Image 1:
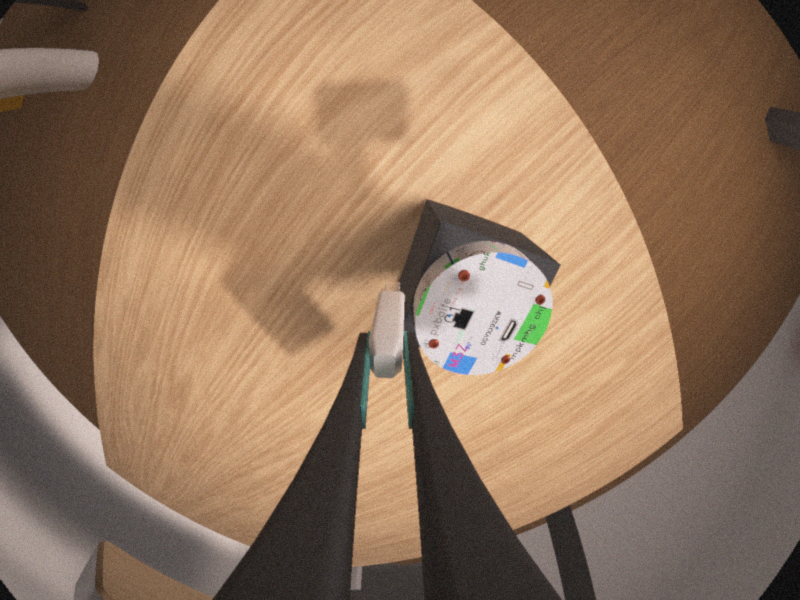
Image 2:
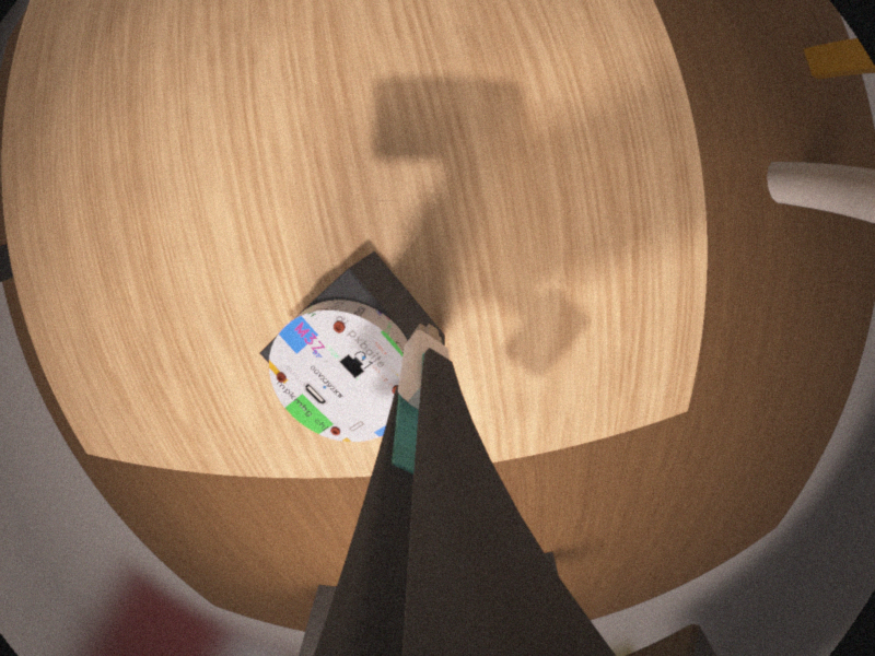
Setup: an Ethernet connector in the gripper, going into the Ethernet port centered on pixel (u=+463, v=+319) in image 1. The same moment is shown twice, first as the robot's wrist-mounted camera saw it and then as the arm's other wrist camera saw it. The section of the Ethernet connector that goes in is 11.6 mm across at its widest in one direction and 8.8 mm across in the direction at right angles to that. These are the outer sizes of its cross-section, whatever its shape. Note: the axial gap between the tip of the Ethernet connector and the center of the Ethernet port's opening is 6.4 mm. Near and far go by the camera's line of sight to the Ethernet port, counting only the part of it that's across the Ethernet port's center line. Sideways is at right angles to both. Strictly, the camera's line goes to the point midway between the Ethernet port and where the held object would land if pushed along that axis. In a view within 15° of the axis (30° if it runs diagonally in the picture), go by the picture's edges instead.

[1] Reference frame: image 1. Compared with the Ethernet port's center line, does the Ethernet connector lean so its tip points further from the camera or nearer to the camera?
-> further
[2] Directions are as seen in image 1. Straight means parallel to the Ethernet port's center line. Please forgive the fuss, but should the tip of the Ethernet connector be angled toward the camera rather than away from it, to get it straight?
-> Yes
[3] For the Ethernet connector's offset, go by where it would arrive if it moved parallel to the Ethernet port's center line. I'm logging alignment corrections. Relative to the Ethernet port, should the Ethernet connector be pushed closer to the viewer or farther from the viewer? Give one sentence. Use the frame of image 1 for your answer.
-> It should be pushed farther from the viewer.
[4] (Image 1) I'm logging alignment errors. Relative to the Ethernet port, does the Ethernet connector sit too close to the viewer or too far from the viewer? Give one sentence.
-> It sits too close to the viewer.
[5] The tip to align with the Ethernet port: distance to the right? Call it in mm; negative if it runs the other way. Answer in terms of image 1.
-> +33
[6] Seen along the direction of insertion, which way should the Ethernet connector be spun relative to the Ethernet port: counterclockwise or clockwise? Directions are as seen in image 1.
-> It should be spun clockwise.
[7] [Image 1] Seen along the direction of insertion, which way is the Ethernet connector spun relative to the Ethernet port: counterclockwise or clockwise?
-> It's spun counterclockwise.
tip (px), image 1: (392, 292)
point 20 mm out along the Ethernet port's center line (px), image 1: (471, 341)
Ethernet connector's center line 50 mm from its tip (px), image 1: (385, 357)
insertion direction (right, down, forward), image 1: [0.02, -0.49, 0.87]
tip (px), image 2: (426, 335)
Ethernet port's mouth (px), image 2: (351, 366)
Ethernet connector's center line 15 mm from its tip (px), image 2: (426, 349)
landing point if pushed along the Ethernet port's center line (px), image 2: (426, 330)
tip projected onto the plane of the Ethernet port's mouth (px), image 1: (392, 286)
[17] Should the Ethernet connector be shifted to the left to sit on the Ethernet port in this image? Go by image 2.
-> Yes
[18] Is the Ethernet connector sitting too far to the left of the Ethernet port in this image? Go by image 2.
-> No
